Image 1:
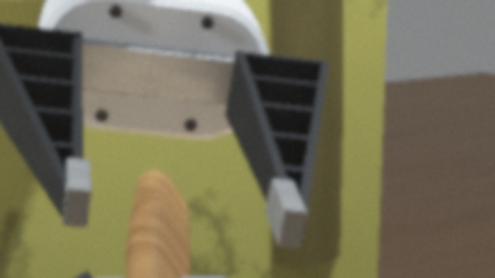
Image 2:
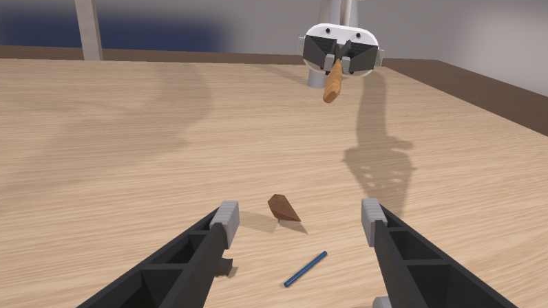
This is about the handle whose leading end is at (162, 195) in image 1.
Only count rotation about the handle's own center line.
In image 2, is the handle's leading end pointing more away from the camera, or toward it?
toward
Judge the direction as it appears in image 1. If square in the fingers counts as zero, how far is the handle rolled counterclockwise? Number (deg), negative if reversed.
+32
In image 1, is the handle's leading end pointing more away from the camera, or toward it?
away
